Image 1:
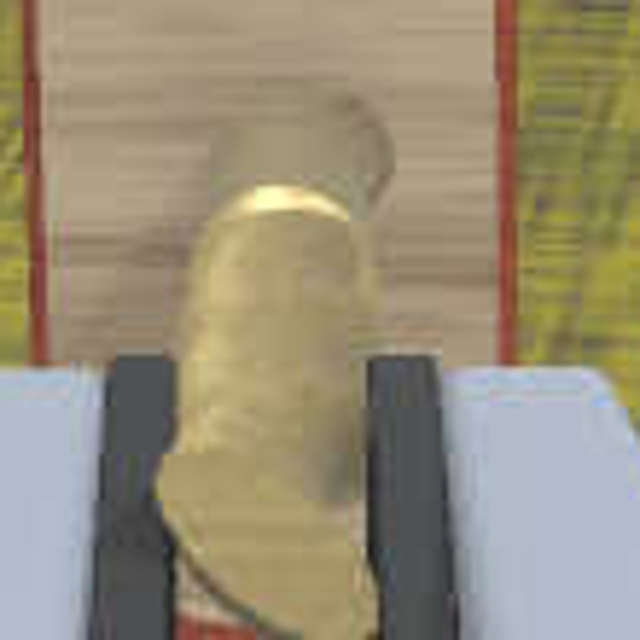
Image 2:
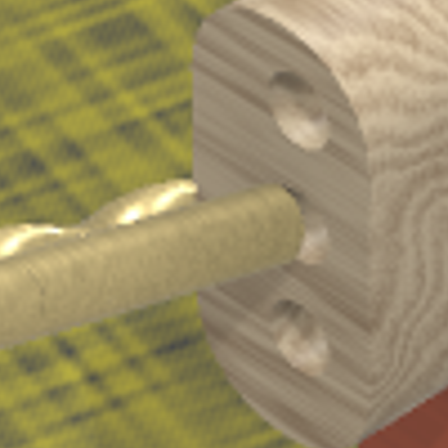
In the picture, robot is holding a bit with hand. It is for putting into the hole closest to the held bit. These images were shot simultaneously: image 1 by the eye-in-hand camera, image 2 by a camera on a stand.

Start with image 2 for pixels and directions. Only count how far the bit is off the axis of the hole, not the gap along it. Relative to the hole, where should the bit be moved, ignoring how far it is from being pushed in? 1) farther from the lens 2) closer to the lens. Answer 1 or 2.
2

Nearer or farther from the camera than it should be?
farther

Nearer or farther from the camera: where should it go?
nearer

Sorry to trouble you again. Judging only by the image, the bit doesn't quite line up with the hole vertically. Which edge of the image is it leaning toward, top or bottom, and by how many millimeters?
Top, 1.3 mm

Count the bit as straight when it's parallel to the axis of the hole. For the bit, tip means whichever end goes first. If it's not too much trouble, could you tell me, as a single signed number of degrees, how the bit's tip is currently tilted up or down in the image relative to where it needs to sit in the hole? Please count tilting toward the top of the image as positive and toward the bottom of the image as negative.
-11°

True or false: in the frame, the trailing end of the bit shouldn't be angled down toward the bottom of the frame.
False

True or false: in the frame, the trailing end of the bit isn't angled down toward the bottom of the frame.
True

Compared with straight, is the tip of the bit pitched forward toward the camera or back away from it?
The tip is pitched back away from the camera.

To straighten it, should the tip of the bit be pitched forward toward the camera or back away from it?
The tip should be pitched forward toward the camera.

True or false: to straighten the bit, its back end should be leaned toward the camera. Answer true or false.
false
